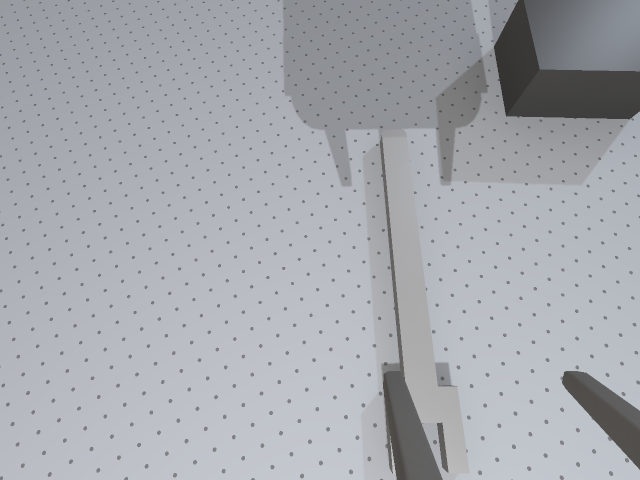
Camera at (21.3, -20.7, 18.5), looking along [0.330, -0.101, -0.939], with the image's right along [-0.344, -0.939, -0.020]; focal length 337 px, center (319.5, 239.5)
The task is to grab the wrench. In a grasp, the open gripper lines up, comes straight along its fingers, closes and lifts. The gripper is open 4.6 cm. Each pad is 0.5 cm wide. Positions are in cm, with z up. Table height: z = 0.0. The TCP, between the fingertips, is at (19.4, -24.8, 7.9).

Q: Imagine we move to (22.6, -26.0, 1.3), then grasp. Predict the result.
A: The fingers miss it, and close on air.
